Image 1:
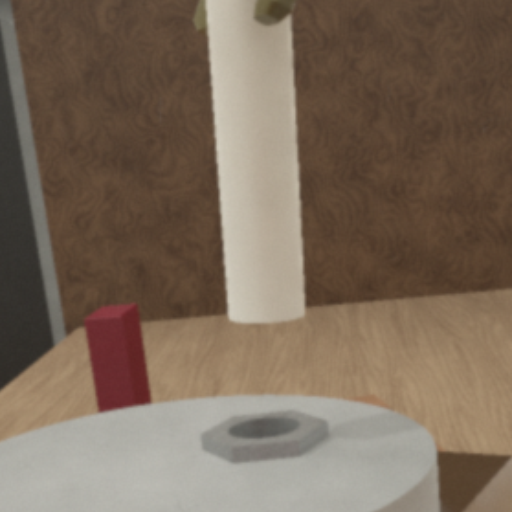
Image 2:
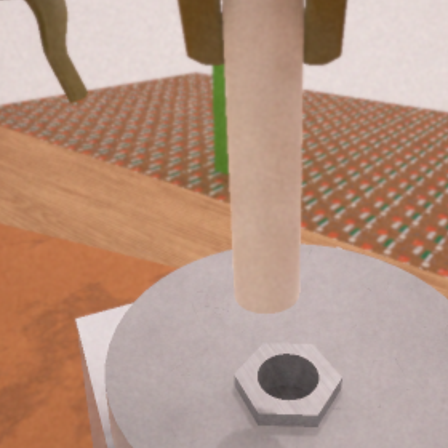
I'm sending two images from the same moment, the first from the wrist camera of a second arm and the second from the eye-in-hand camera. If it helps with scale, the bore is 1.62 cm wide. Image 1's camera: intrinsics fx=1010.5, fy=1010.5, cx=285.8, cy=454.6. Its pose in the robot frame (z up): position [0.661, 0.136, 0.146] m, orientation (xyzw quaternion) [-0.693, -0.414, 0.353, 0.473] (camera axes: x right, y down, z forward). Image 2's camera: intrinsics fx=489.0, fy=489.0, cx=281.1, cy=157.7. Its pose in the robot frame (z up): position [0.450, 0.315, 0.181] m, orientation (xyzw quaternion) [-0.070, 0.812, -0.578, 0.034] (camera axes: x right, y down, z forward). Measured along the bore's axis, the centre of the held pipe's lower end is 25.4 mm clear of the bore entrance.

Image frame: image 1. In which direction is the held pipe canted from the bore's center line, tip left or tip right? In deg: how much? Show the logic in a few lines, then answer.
Tip at (267, 316)
50 mm back along its center line: (251, 59)
If it were straight, that would be at (240, 60)
The difference has a component of 10.9 px right
At about 5.17 px/mm, that's 10.9 / 5.17 = 2.1 mm
Its rear end leans asin(2.1 / 50) = 2° that way, so its tip points left
Answer: 2° left

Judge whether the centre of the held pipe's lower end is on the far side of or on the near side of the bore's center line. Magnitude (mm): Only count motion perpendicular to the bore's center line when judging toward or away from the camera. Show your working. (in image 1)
Image 1: tip at (267, 316), bore at (264, 427)
Image 2: tip at (267, 292), bore at (288, 375)
Let g be the gap along the axis, d the offset away from image 1's camera, and s the offset to the right in image 1
s ≈ 3.2 mm
In image 1 it looks 23.1 mm out along the axis: 0.96 g + 0.28 d = 23.1
In image 2 it looks -5.9 mm across the axis (right is positive): 0.88 d - 0.47 s = -5.9
Solving: g = 25.5 mm, d = -5.0 mm
Answer: 5.0 mm to the near side

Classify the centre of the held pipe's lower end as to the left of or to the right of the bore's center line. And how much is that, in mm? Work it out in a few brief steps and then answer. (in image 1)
Tip at (267, 316), bore at (264, 427)
Gap along the axis ≈ 25.4 mm
Pushed straight in, it lands at (279, 432)
Its miss has a component of 14.4 px right
Scale that way ≈ 4.58 px/mm
Offset = 14.4 / 4.58 = 3.1 mm
Answer: 3.1 mm right
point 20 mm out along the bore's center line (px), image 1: (254, 338)
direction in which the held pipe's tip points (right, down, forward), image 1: [0.05, 0.95, 0.31]
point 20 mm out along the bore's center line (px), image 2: (290, 311)
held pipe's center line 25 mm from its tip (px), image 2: (265, 200)
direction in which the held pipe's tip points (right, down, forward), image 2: [0.00, 0.93, 0.36]
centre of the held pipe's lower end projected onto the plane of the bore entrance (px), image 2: (265, 375)

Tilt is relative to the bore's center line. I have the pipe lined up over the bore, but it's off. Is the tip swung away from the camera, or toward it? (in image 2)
Away from the camera.

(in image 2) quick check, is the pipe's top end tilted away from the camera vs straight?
no
